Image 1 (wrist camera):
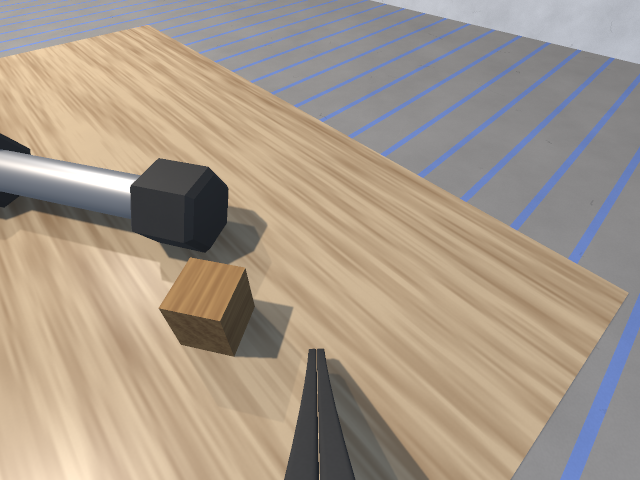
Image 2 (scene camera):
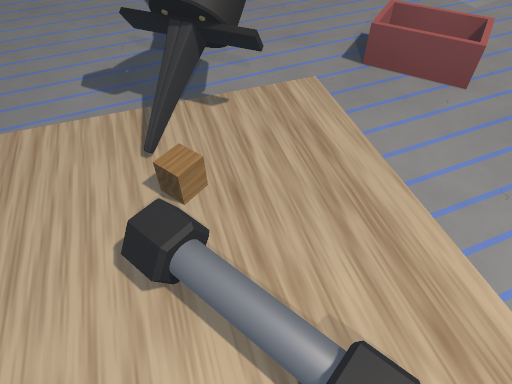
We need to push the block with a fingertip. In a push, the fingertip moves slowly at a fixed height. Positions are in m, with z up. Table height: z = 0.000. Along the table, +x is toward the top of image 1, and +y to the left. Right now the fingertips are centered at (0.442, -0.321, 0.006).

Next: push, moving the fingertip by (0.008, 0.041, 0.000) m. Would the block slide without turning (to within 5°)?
No
